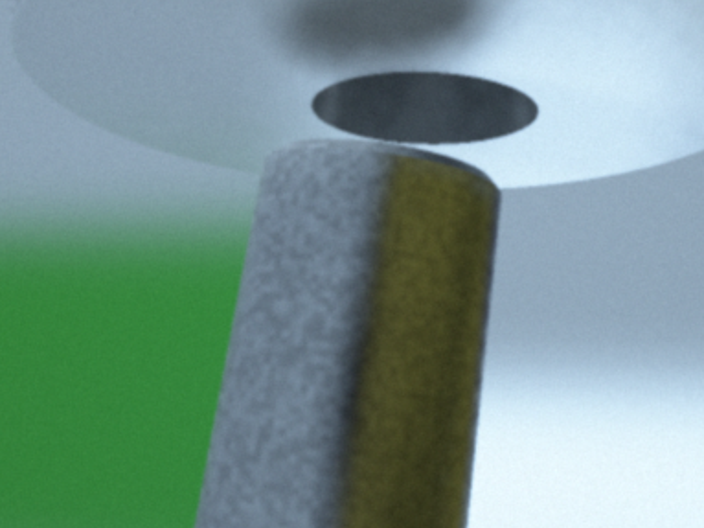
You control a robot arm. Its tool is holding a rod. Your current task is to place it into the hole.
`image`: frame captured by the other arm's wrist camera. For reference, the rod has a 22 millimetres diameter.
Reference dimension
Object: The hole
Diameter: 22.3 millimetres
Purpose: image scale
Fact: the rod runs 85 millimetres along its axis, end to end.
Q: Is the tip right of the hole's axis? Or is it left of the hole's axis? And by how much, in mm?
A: 4 mm left
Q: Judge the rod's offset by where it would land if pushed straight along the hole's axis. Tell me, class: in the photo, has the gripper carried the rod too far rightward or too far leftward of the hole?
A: It has carried it too far leftward.
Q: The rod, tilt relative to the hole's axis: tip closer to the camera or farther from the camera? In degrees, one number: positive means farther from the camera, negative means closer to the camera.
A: -2
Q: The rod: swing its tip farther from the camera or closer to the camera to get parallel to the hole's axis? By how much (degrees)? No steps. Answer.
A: 2° farther
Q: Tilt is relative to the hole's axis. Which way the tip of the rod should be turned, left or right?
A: It should be turned to the left.
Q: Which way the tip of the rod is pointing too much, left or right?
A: It points too much to the right.
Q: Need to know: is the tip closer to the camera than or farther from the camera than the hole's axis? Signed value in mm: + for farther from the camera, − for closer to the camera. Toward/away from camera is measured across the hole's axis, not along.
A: -3
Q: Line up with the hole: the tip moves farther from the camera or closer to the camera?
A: farther
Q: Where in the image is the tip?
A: (384, 169)
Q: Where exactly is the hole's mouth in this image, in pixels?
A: (424, 112)
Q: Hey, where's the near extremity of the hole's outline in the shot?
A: (428, 71)
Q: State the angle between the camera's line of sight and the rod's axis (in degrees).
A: 77
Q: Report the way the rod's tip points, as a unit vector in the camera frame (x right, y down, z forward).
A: [0.13, -0.95, 0.30]
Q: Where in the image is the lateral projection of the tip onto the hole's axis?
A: (422, 180)
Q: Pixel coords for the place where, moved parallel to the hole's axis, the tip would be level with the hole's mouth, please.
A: (387, 99)
